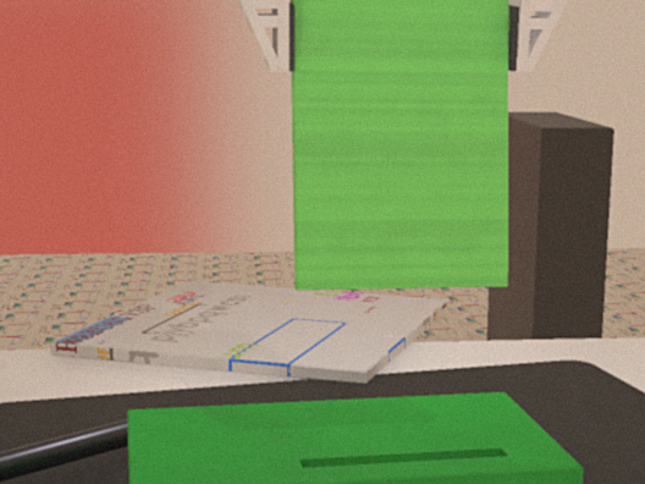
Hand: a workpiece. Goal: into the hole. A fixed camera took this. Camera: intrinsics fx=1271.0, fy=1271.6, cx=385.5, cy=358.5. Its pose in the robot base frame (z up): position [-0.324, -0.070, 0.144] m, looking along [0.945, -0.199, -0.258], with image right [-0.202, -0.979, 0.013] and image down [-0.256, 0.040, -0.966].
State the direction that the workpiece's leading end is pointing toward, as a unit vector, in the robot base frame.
[-0.15, 0.01, -0.99]
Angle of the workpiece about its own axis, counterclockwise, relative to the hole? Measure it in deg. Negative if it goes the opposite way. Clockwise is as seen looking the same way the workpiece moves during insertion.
0
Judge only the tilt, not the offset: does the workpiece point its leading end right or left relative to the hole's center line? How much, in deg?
1 degree right
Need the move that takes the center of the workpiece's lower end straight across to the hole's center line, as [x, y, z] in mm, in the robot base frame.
[-0.4, -1.3, 0.0]
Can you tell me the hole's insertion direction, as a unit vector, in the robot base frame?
[0.00, 0.00, -1.00]
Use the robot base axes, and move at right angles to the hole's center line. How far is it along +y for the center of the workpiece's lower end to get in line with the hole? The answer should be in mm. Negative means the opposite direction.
-1.3
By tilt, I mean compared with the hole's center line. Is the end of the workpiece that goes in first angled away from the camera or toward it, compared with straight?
toward
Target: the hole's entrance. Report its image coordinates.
(404, 457)
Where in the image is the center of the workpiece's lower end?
(402, 287)
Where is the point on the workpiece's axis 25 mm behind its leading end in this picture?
(401, 190)
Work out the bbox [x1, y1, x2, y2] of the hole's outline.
[299, 448, 508, 467]
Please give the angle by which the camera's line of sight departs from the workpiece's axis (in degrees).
87
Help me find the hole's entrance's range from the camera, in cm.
34.2 cm
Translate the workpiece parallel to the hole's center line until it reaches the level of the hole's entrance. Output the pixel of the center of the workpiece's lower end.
(399, 457)
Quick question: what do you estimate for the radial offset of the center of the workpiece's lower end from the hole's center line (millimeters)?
1.4
